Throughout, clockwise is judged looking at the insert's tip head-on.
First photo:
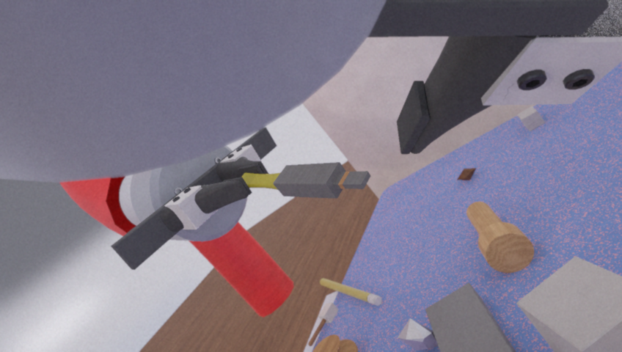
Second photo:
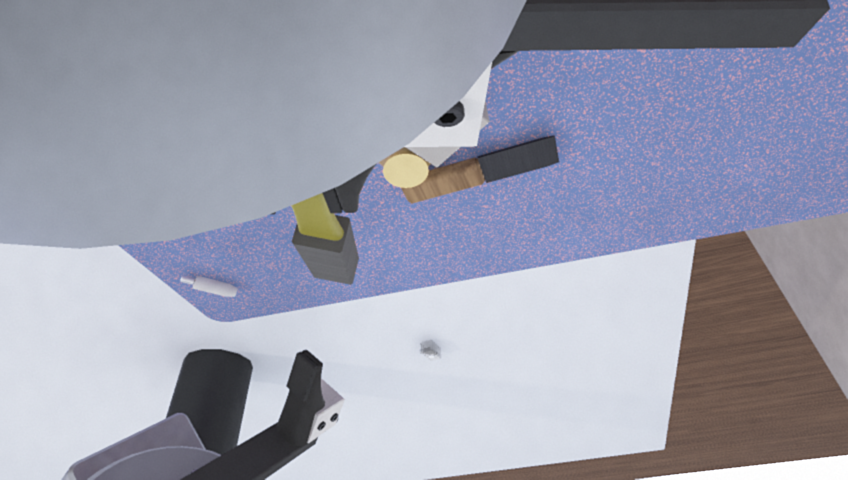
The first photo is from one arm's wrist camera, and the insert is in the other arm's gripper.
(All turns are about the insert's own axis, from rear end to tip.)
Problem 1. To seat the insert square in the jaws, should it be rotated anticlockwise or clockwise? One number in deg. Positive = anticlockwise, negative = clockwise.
-12
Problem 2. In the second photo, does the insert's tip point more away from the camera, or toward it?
Away
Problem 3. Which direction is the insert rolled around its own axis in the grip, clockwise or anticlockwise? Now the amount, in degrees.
Anticlockwise, 12°
